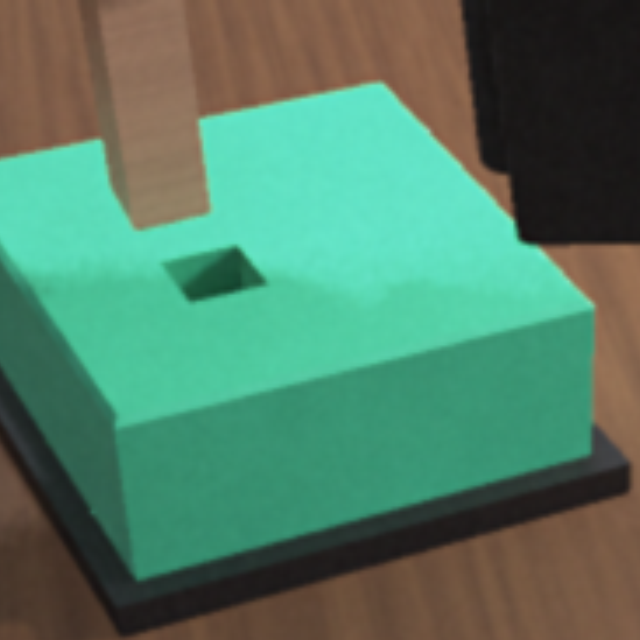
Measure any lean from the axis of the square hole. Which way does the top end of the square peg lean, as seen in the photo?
Left
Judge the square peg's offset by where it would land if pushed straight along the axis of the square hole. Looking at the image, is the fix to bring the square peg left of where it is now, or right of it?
The fix is to bring it right.
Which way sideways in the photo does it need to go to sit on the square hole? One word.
right
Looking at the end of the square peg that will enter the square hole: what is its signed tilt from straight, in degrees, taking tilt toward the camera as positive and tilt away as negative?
-5°
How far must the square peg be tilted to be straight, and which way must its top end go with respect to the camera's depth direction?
5 degrees, top end away from the camera
